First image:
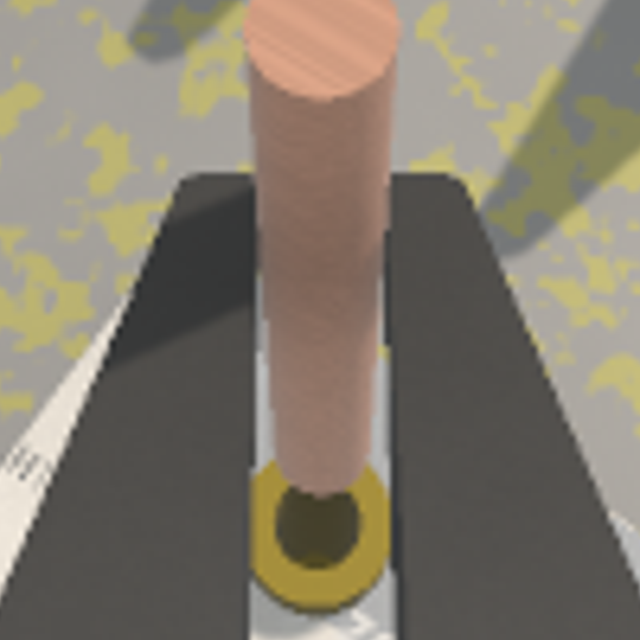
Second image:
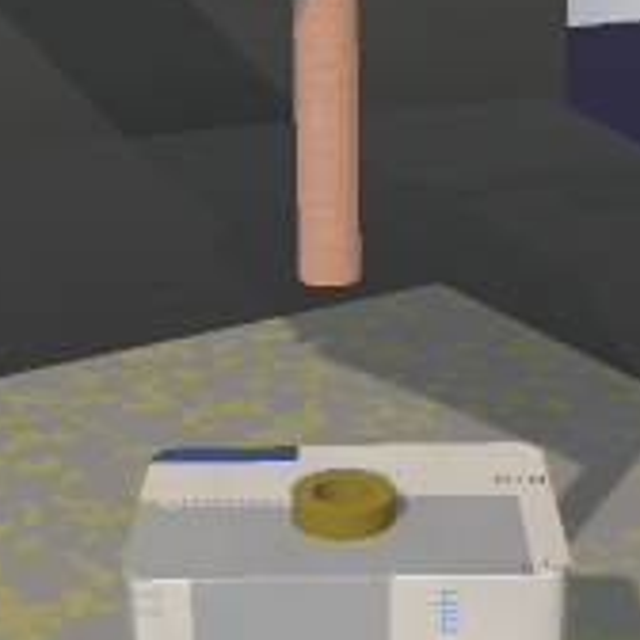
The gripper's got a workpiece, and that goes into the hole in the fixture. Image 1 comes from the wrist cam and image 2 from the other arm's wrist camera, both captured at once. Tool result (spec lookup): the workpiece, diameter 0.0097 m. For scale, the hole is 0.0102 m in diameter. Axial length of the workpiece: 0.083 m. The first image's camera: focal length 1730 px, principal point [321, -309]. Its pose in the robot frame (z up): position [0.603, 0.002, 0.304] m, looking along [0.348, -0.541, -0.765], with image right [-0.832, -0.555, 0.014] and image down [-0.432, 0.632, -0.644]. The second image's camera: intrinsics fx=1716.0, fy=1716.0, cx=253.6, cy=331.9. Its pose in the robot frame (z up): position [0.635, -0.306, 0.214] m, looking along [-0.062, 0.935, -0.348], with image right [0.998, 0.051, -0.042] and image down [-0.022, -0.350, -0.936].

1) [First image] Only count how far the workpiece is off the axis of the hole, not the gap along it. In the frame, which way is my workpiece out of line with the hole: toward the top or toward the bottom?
bottom
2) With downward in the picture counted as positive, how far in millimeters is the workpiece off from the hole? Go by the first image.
+2.3 mm
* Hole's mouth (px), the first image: [317, 522]
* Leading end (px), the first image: [321, 443]
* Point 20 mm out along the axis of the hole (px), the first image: [319, 470]
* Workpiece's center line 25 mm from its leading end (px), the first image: [321, 354]
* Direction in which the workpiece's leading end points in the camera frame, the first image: [0.00, 0.64, 0.77]
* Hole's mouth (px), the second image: [343, 490]
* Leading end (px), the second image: [329, 277]
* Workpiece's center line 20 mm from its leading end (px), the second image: [327, 156]
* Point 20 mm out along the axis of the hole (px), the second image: [340, 380]
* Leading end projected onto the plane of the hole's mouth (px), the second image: [335, 485]
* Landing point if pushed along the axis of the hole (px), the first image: [317, 544]
